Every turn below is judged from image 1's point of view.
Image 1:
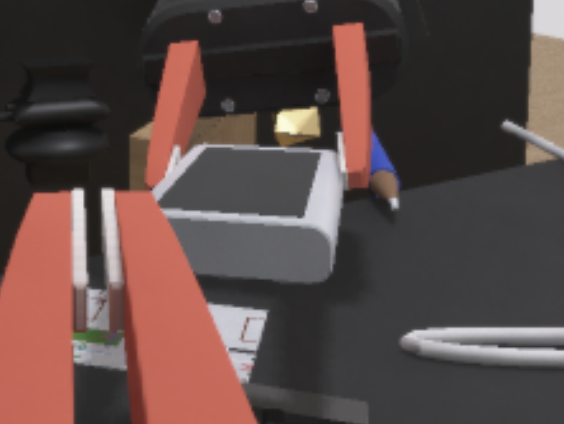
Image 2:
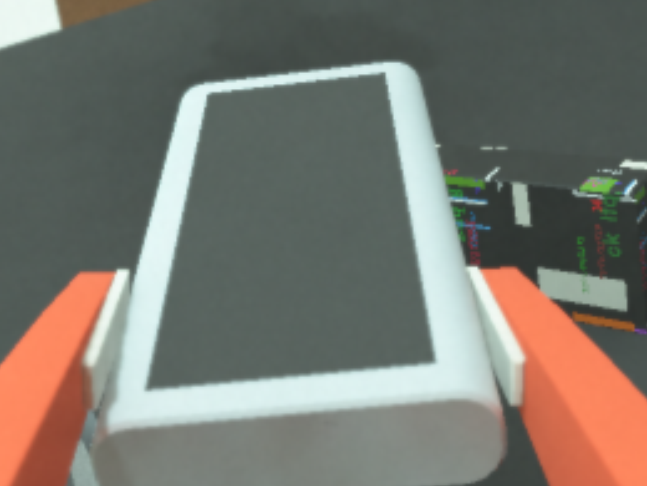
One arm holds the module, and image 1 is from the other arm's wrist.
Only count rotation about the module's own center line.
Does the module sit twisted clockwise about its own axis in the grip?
Yes
